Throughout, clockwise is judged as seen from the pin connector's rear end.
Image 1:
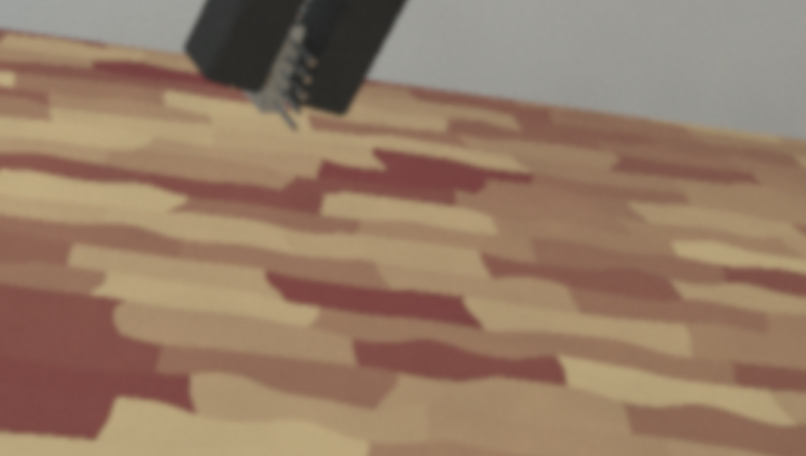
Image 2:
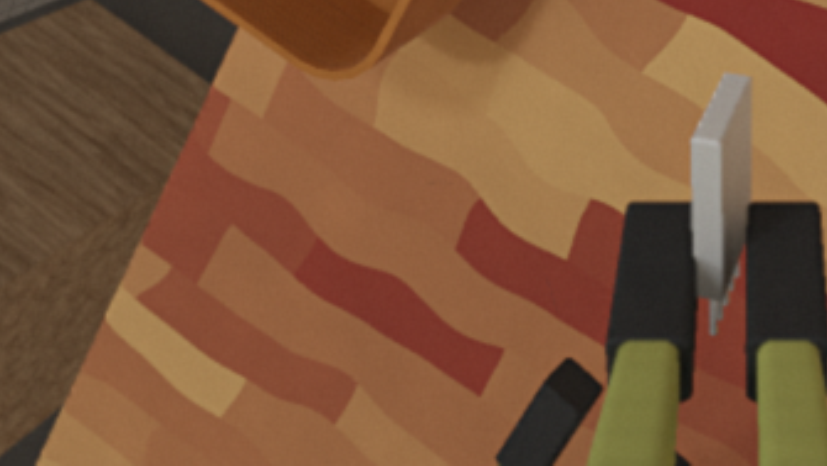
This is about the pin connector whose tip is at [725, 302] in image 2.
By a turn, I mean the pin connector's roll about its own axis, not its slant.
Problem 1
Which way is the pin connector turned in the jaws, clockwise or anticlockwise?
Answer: clockwise
